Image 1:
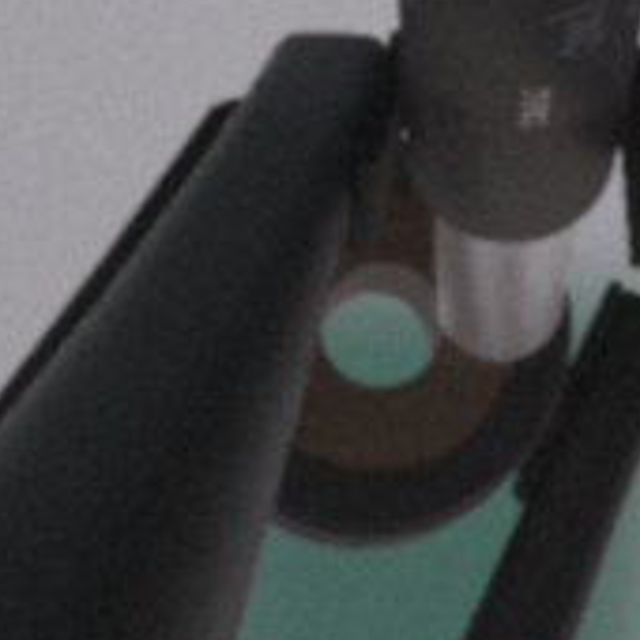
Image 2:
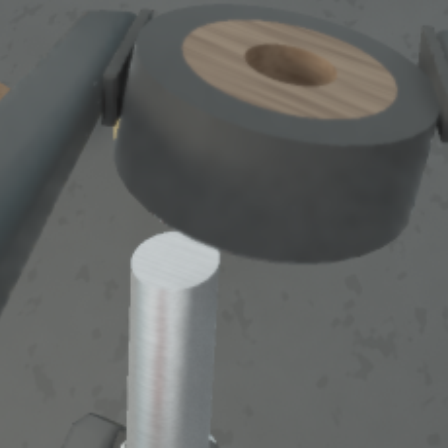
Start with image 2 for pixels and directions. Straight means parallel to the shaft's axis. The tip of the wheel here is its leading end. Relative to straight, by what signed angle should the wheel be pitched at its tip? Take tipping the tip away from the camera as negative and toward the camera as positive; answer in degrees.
-3°
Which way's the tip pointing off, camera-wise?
Toward the camera.
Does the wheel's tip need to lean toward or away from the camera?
It needs to lean away from the camera.
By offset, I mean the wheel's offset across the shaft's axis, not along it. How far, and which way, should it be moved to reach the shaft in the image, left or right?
9.2 mm left
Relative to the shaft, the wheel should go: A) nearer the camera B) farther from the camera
B
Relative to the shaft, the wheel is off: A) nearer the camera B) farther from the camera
A
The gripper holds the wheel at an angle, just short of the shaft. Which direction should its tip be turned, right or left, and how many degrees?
Right, 9 degrees
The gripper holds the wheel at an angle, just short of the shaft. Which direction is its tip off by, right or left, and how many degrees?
Left, 9 degrees
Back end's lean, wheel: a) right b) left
a
